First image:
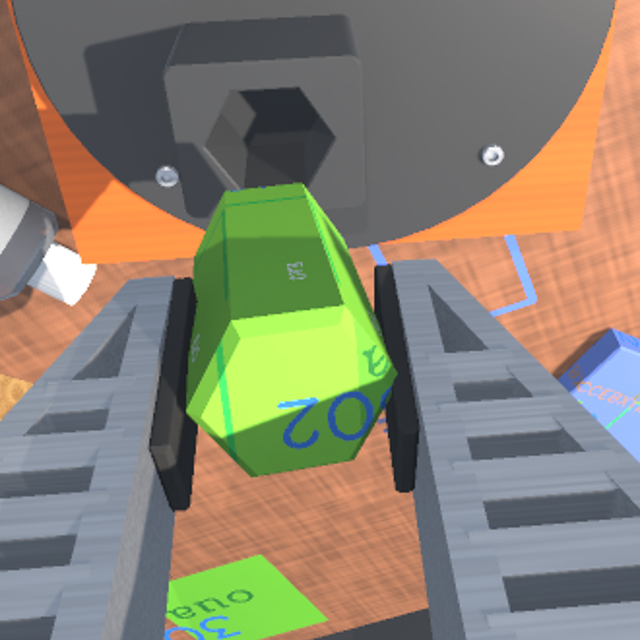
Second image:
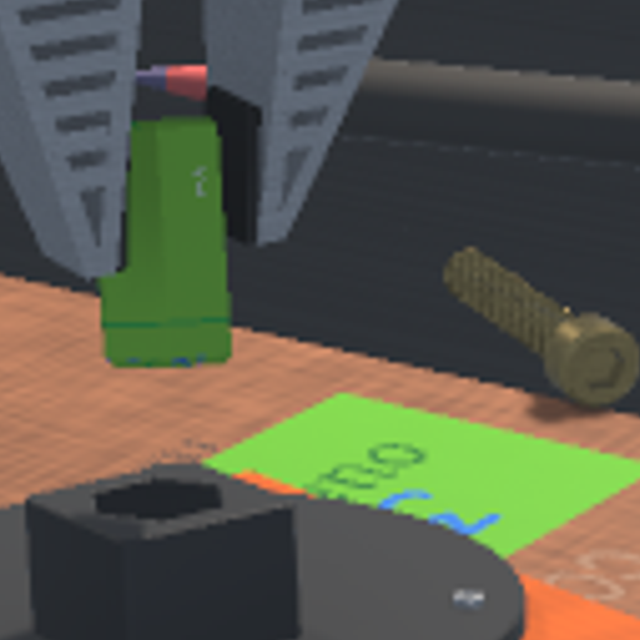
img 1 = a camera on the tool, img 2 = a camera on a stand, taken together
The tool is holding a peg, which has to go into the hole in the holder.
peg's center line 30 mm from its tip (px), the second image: [154, 155]
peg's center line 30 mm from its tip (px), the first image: [291, 370]
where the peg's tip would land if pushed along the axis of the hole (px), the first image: [271, 168]
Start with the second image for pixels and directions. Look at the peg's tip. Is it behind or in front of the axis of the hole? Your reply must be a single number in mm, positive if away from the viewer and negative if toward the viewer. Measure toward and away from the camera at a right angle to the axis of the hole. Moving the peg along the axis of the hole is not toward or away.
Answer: -3.9
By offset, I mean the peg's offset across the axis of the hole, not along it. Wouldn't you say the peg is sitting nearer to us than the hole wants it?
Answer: Yes
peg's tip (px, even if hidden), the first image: [269, 243]
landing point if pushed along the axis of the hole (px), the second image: [175, 506]
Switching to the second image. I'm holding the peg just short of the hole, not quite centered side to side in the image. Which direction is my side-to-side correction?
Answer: Leftward.
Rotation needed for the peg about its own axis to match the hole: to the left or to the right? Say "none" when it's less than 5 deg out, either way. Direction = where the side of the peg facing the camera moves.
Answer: none
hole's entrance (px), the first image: [269, 142]
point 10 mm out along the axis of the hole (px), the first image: [268, 174]
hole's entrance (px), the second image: [157, 498]
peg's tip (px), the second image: [167, 364]
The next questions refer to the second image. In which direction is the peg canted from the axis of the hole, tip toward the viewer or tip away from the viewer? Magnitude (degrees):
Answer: toward, 12 deg
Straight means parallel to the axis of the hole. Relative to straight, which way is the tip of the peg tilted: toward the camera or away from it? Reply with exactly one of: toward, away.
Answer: toward
